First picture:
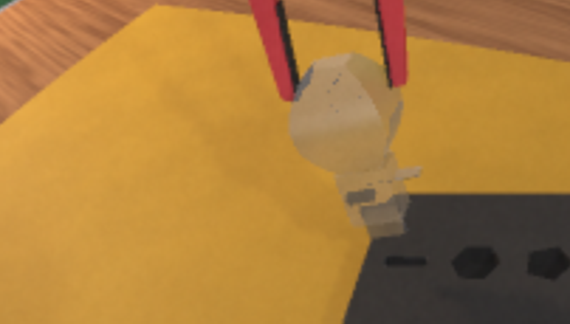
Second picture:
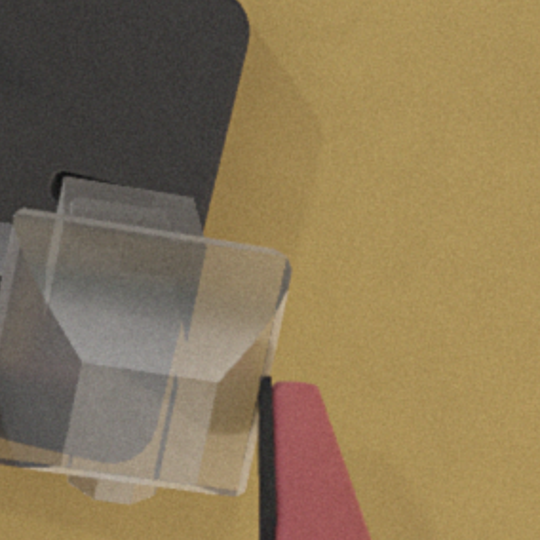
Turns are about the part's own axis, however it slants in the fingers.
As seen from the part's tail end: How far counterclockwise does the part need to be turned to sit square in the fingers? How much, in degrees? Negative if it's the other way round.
10
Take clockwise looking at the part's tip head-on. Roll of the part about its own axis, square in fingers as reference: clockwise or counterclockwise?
counterclockwise
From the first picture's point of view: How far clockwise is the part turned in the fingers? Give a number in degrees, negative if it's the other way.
10
